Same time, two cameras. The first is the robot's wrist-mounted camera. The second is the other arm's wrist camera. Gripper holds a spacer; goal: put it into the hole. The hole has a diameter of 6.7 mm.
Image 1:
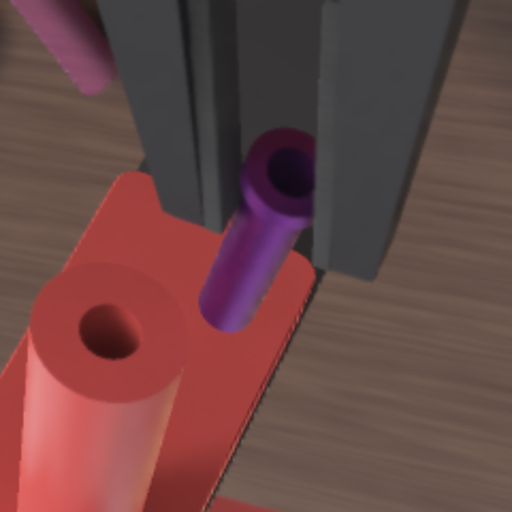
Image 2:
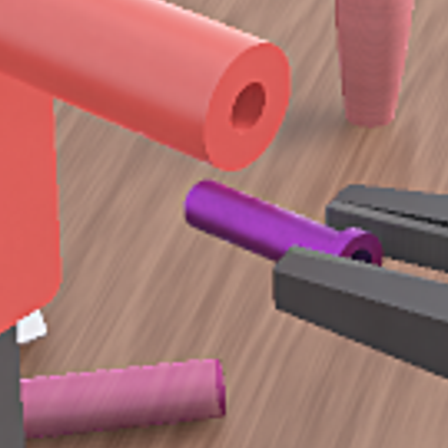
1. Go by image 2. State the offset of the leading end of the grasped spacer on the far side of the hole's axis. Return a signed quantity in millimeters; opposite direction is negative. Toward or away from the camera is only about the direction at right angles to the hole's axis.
-1.8
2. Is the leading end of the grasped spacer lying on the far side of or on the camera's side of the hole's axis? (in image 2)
Camera's side
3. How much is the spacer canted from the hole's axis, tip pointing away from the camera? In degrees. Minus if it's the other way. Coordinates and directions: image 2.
8
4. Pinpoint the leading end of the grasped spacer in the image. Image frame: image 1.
(227,304)
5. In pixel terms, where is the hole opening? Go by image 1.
(110,331)
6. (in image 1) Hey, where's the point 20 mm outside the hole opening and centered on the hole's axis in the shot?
(132,210)
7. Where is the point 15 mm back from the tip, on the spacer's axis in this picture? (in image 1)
(261,234)
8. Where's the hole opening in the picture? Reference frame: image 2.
(248,107)
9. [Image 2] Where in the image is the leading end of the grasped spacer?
(202,203)
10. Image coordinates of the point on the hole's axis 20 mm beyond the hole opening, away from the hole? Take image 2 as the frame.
(378,161)
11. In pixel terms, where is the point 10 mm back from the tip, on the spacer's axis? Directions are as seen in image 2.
(260,227)
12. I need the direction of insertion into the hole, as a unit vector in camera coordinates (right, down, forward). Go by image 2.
[-0.76, -0.36, 0.53]
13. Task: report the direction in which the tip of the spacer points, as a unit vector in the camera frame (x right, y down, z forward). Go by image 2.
[-0.70, -0.32, 0.64]
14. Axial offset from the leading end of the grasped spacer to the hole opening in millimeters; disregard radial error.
0.6 mm
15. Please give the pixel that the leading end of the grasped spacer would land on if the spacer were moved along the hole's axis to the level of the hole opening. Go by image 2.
(198,202)
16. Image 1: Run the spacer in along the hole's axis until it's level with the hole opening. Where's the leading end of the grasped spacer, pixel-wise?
(226,307)
